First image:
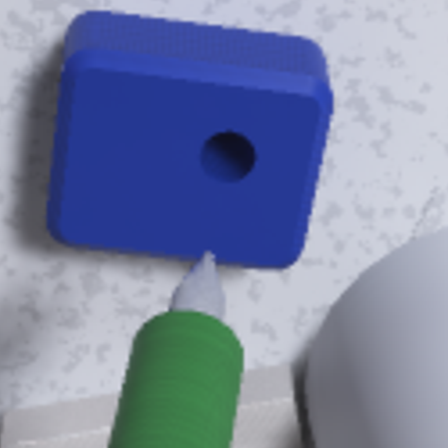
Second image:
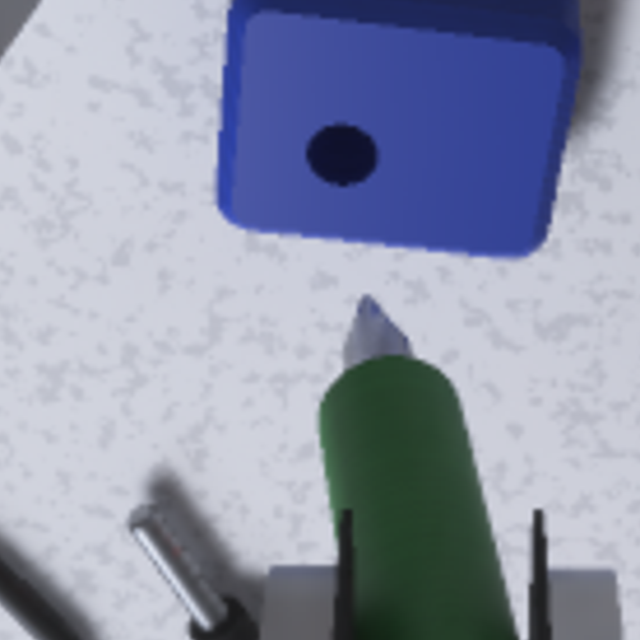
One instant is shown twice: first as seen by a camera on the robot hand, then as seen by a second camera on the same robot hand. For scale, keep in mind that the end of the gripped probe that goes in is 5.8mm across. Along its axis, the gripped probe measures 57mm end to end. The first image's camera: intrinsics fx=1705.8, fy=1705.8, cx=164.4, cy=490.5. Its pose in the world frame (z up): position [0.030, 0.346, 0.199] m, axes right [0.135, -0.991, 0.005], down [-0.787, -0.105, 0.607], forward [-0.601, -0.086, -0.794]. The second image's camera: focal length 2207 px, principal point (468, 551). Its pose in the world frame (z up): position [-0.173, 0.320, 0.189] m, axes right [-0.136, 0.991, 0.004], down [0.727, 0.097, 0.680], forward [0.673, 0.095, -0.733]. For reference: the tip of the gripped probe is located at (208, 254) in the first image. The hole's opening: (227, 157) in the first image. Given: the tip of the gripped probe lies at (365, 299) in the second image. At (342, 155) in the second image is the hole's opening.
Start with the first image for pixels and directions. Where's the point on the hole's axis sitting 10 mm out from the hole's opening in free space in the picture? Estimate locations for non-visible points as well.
(230, 196)

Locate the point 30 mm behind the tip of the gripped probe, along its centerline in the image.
(172, 432)

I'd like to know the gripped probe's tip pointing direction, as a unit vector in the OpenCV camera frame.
[0.13, -0.67, 0.73]

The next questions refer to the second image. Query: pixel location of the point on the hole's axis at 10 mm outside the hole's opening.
(338, 216)

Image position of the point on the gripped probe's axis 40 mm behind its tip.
(424, 590)

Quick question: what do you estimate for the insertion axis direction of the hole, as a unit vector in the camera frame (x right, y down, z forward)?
[0.00, -0.68, 0.73]

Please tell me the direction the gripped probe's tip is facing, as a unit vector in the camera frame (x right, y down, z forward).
[-0.14, -0.60, 0.78]

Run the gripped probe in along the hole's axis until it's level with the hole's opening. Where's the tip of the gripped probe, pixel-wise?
(373, 152)

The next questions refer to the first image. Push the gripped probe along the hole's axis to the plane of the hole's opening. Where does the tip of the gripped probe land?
(203, 159)

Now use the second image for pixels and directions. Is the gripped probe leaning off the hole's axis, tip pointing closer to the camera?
No

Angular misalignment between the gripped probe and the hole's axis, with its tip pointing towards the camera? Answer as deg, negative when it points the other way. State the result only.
-5.8

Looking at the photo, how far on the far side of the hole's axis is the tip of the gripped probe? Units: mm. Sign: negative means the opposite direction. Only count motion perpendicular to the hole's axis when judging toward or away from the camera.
-0.5

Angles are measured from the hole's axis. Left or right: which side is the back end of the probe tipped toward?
Right

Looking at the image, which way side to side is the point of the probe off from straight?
Left

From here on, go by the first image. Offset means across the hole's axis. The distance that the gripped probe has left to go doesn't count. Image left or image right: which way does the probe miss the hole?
Image left
